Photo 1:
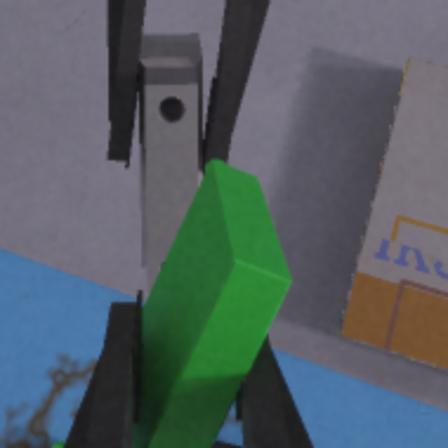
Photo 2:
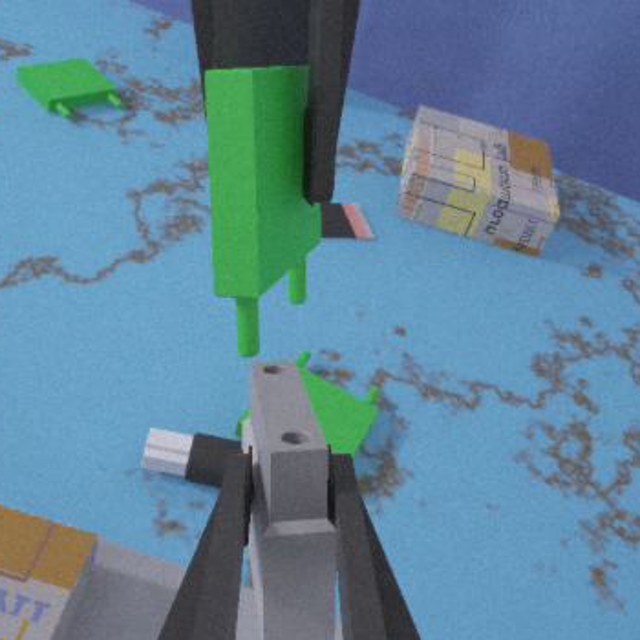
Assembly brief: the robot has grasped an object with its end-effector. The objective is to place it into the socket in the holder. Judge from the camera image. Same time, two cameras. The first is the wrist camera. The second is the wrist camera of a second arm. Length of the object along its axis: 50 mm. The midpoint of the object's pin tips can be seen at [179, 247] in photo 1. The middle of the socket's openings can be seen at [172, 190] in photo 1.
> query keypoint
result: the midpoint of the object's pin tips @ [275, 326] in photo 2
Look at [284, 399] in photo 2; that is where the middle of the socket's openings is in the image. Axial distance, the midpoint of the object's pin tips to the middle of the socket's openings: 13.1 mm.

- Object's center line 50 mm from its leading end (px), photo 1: [196, 410]
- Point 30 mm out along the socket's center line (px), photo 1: [174, 258]
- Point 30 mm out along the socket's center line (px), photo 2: [284, 250]
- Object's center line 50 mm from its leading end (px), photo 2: [268, 70]
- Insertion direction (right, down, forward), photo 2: [-0.01, 0.98, 0.20]
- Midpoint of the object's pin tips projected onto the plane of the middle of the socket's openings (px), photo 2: [275, 388]
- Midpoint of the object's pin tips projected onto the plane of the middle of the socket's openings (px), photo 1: [178, 218]
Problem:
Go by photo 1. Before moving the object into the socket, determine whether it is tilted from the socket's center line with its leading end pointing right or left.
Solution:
Left
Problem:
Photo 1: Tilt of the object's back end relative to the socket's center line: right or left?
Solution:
Right
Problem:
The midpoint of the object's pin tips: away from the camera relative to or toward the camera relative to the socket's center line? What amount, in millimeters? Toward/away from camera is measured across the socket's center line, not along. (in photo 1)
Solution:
Away, 5.6 mm
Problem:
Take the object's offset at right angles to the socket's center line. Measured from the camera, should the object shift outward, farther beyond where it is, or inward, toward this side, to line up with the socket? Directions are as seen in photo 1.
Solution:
Inward
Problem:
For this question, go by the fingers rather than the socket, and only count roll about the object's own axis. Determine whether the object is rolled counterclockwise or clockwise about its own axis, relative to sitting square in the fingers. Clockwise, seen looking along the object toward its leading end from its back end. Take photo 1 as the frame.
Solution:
Clockwise
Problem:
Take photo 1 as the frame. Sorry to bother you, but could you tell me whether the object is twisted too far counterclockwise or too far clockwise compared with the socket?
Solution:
Clockwise
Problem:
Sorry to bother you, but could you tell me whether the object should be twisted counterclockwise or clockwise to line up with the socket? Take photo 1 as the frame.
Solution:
Counterclockwise
